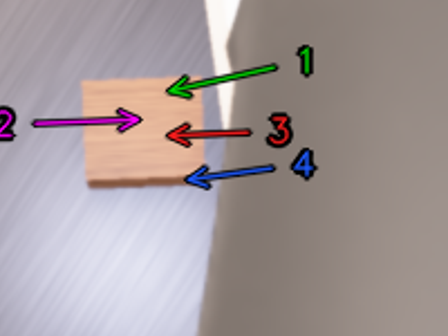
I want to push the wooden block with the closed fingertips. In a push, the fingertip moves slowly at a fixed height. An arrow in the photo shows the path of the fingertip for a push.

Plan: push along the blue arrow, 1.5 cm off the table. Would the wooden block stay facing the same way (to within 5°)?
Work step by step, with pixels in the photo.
The push goes from (272, 168) to (188, 179).
In the photo, it goes mostly left.
The center of mass is at (143, 134).
The push's line passes below the center of mass.
Pushing left, below the center of mass, turns it clockwise.
Answer: No.
